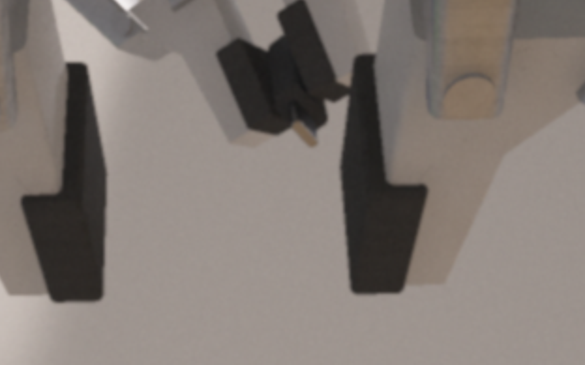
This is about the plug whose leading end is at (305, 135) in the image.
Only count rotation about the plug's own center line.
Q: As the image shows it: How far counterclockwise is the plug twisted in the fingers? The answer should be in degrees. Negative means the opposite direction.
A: +6
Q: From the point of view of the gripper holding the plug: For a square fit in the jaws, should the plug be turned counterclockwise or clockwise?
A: Counterclockwise
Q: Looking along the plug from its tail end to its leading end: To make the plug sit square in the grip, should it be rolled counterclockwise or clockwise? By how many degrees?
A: 6° counterclockwise
